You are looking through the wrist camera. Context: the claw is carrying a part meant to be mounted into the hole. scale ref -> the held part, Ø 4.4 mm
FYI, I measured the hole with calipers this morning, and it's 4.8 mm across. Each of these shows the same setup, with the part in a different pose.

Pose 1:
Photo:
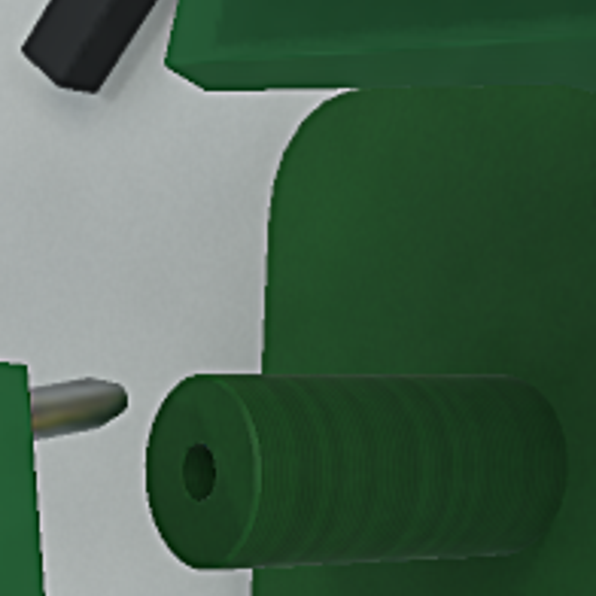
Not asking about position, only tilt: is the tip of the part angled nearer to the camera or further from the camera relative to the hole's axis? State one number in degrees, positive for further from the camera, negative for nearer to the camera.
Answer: -3.7

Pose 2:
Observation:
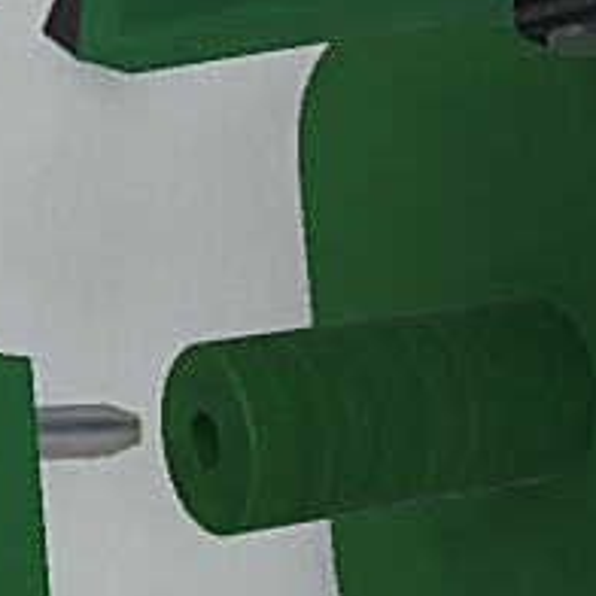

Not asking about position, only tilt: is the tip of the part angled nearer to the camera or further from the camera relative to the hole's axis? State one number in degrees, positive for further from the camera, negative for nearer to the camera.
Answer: -12.2

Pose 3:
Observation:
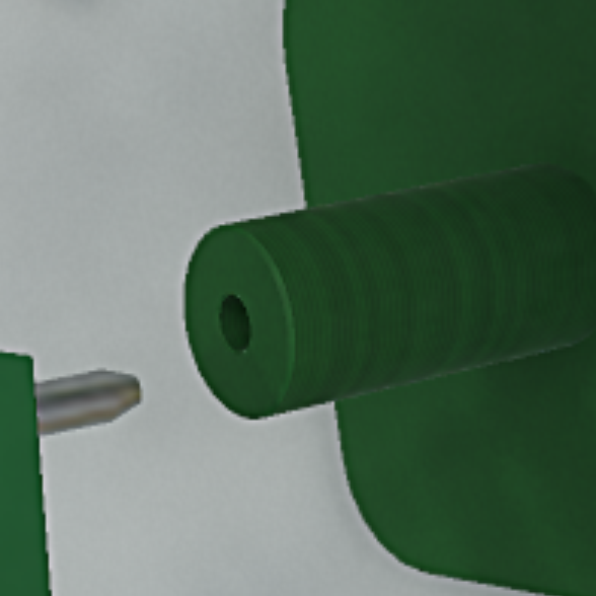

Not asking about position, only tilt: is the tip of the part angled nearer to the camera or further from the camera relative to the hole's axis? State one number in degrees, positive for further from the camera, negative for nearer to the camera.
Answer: -10.0

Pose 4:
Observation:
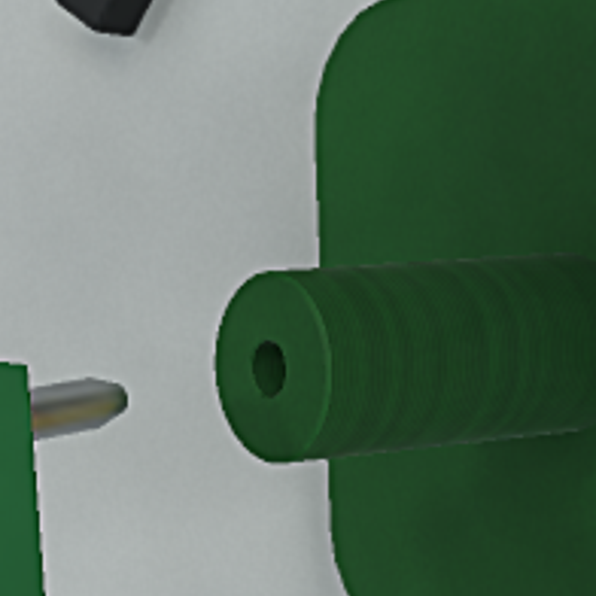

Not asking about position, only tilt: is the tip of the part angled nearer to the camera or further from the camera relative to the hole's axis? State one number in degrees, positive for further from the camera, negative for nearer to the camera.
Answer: -1.8

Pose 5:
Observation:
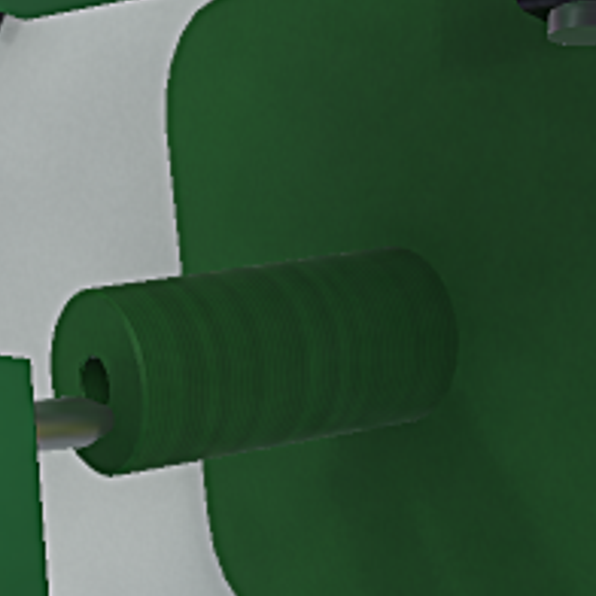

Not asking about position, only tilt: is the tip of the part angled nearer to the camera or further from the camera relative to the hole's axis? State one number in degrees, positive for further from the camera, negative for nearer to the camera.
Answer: 5.8
